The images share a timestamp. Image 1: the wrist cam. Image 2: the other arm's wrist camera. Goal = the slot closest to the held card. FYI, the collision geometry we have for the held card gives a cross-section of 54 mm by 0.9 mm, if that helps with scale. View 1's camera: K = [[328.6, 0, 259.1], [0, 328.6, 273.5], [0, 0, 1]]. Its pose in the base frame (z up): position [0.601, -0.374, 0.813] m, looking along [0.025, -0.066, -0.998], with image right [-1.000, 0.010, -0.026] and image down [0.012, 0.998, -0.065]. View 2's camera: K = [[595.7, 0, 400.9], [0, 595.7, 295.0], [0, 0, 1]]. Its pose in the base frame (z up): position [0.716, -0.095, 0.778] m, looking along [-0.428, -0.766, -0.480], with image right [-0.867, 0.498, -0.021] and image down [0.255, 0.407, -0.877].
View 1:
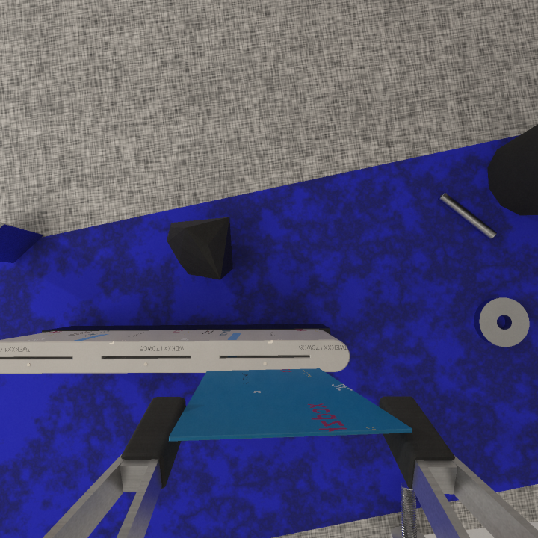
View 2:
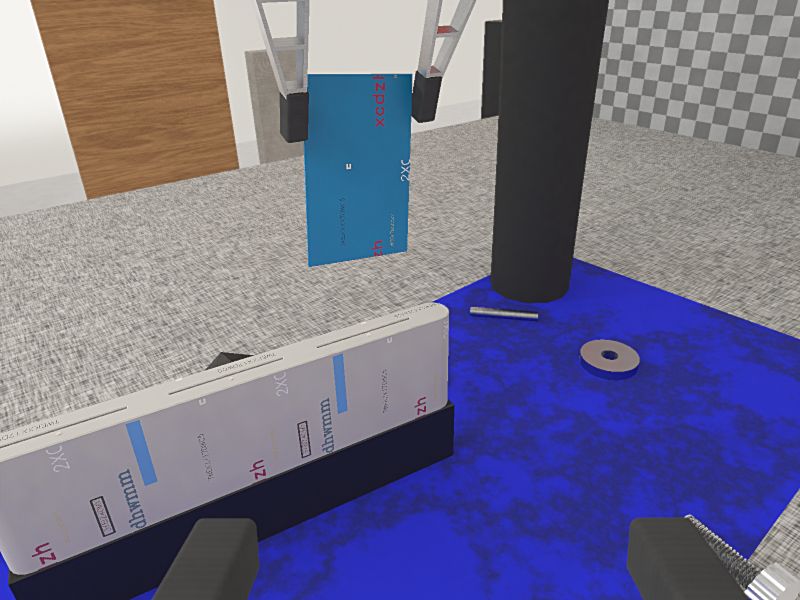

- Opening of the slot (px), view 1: x=264, y=356
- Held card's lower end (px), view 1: x=263, y=370
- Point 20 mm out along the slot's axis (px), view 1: x=264, y=363
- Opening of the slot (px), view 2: x=365, y=331
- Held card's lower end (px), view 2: x=359, y=258
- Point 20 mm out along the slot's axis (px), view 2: x=363, y=298
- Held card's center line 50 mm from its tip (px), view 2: x=359, y=156
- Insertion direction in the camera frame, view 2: [0.02, 0.88, 0.48]
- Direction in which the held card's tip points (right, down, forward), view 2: [-0.03, 0.92, 0.39]
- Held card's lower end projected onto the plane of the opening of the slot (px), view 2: x=364, y=330
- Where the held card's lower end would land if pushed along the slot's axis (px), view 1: x=264, y=354
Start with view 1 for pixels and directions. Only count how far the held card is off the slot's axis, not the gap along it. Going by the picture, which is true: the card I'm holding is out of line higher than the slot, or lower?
higher
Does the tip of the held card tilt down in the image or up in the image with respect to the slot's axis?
Down
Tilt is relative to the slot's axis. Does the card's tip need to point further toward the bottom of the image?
No
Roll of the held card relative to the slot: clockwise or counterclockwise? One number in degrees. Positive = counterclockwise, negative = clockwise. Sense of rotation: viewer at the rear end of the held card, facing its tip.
0
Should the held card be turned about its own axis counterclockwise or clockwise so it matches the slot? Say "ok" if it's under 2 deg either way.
ok
